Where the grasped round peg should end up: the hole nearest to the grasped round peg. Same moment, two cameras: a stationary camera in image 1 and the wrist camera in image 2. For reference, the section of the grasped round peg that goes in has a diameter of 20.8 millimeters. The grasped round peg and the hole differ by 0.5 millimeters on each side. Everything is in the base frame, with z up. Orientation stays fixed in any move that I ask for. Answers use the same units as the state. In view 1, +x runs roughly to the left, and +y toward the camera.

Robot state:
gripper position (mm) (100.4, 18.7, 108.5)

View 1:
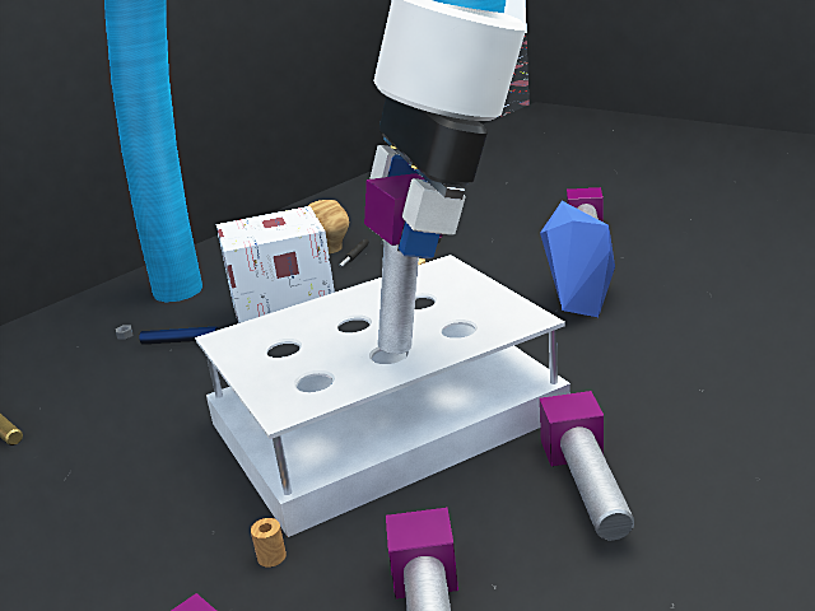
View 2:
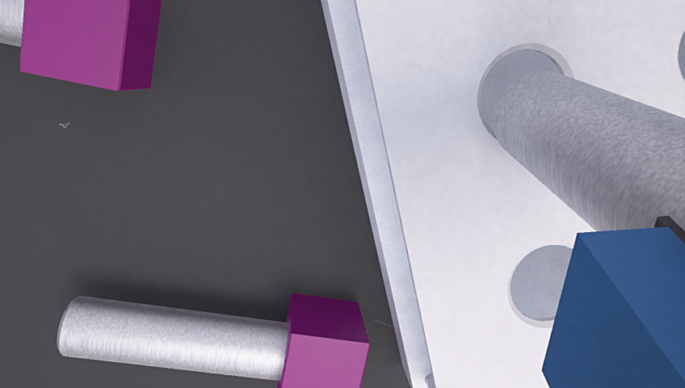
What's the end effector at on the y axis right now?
18.7 mm
